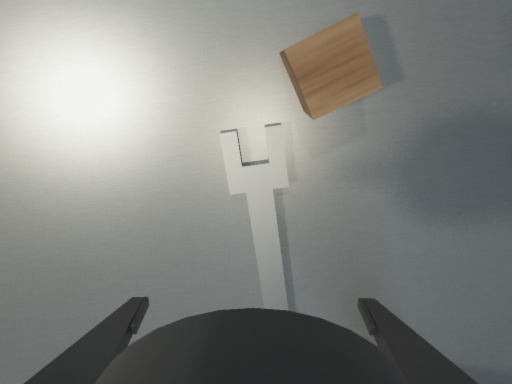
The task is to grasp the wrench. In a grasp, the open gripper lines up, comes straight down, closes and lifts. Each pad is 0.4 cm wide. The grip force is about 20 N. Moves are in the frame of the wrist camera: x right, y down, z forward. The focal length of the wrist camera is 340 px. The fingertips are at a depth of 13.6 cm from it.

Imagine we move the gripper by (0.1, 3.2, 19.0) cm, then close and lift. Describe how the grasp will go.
It's held firmly, and lifts cleanly.

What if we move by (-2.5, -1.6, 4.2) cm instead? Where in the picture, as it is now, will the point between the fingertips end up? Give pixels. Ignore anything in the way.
(206, 244)

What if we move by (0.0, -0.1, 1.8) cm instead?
(253, 285)

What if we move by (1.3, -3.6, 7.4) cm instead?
(275, 204)

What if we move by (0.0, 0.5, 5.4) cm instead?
(254, 279)

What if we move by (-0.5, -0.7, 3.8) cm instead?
(243, 263)

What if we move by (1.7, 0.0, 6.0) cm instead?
(283, 267)

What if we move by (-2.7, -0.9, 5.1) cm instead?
(205, 255)

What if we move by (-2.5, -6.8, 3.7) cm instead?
(204, 144)
